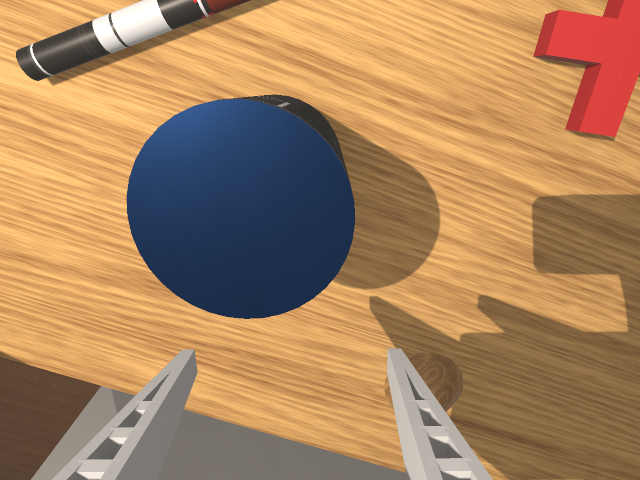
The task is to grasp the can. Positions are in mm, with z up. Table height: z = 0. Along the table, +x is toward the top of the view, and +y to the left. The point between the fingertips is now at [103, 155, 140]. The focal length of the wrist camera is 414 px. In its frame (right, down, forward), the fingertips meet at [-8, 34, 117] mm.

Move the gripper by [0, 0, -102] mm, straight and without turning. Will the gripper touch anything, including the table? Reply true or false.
true
